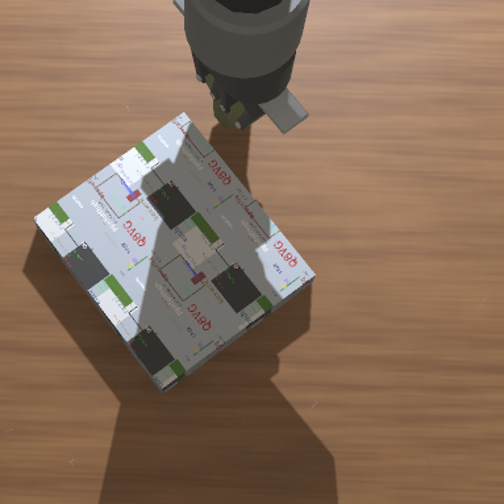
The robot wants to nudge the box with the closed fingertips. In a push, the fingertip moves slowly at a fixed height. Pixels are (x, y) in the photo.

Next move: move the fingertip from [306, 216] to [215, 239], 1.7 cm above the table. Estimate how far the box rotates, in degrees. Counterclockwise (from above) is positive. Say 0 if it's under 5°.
0

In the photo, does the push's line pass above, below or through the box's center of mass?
Through it

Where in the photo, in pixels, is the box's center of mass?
[173, 250]

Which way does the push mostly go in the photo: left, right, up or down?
left
